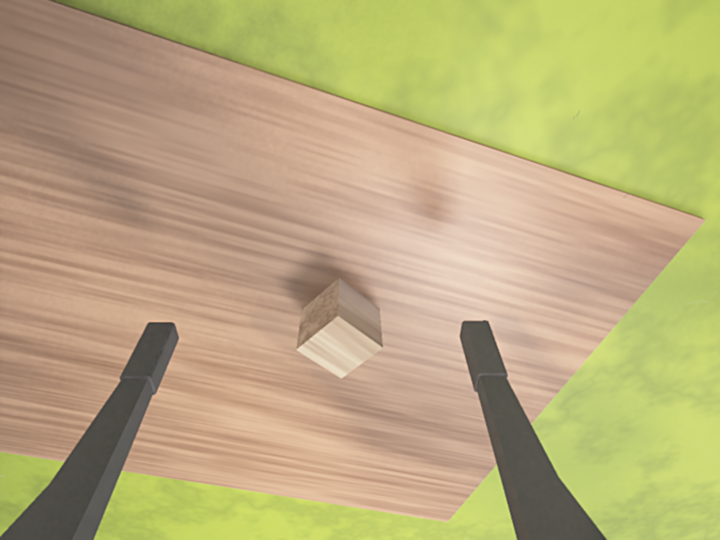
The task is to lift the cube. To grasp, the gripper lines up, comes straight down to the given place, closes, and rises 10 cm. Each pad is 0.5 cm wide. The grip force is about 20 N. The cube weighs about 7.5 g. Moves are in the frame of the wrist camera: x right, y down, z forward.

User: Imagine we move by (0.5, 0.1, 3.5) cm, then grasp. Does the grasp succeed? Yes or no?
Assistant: Yes
